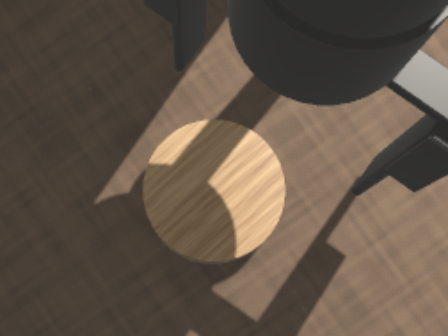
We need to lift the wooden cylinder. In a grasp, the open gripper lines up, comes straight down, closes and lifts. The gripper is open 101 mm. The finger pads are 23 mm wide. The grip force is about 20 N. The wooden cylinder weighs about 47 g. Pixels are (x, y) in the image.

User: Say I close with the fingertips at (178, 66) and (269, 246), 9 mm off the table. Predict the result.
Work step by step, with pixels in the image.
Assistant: Way in: clear.
The fingers overlap it by 13 mm from their tips.
Width at the pads: 66 mm
Once gripped, the pads press on it about 10° from head-on.
Weight: about 47 g
Center of mass: (213, 193), 13 mm horizontally from the middle of where it's gripped
The pads can hold that.
Answer: It's held firmly, and lifts cleanly.
